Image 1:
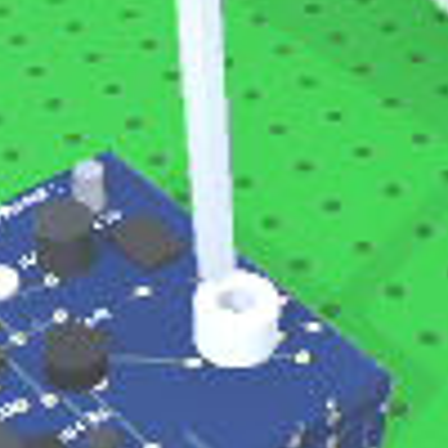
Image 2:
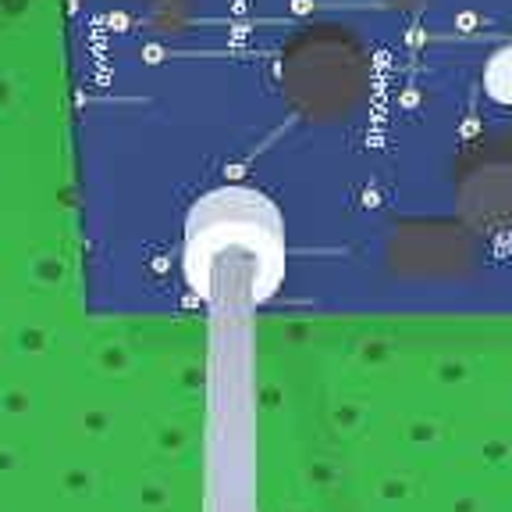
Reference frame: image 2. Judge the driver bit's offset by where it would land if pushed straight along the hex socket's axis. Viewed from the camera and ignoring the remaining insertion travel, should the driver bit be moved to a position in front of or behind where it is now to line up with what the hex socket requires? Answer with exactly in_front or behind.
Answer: behind

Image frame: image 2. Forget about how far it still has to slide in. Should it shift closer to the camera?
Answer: No

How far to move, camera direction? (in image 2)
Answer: 3.3 mm away from the camera.

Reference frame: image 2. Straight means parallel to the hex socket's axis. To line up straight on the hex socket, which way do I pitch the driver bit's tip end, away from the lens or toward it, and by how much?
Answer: Toward the lens, 5°

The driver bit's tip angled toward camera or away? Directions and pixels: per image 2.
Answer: away

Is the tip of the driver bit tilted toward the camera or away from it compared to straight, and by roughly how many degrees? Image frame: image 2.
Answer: Away from the camera, 5°
